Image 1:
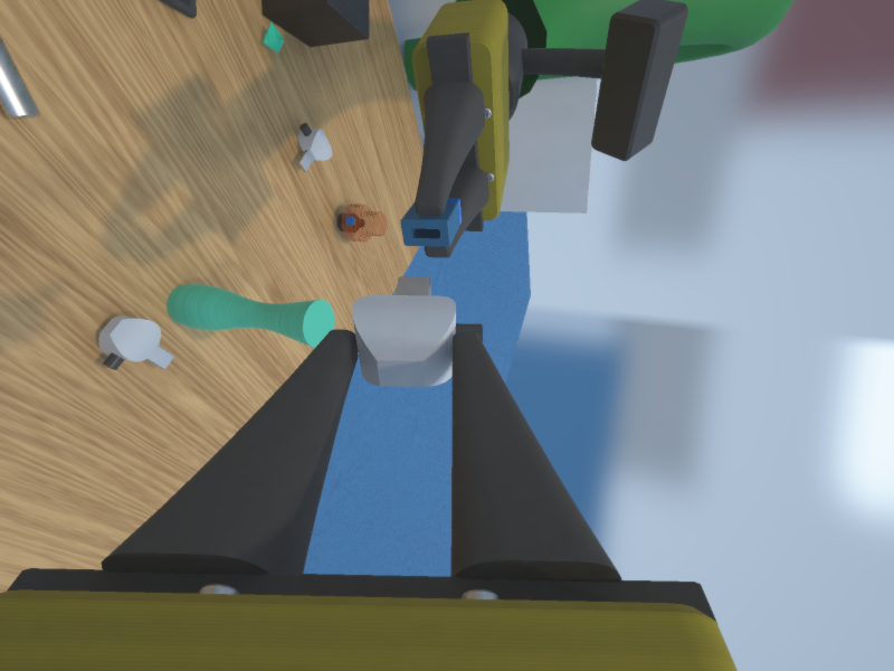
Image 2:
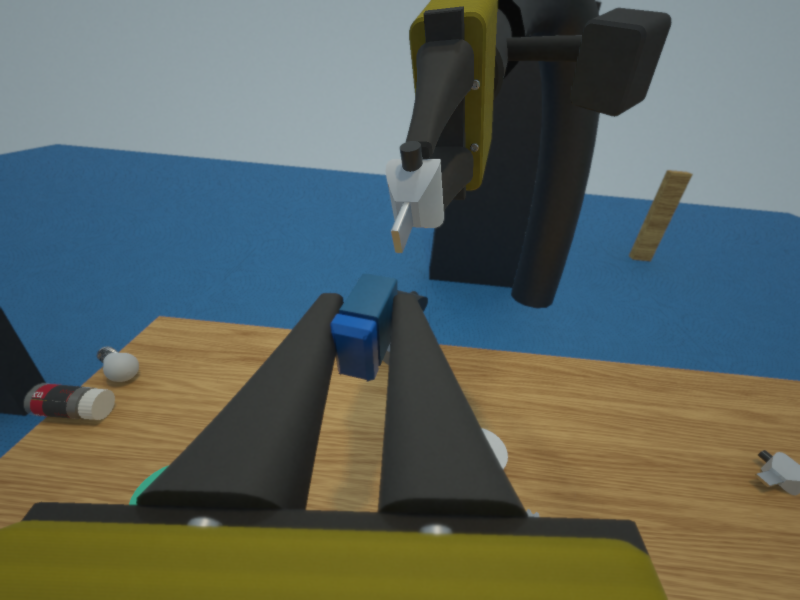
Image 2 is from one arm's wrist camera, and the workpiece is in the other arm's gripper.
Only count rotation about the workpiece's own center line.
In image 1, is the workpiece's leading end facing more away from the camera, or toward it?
Away
